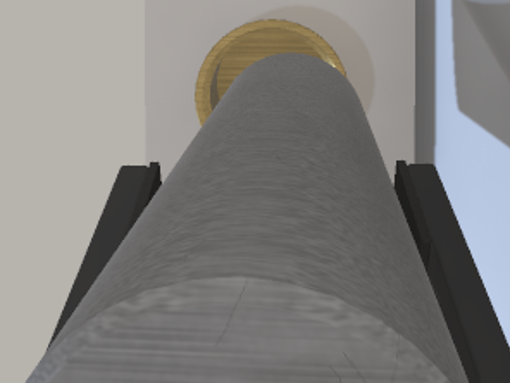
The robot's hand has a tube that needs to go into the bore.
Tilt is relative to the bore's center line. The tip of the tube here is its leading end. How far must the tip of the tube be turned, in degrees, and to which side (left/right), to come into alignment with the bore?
3 degrees, left
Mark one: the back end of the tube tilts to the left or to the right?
left
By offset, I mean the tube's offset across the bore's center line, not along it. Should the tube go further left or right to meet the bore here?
left
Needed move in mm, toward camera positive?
1 mm
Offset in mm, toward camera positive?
-1 mm
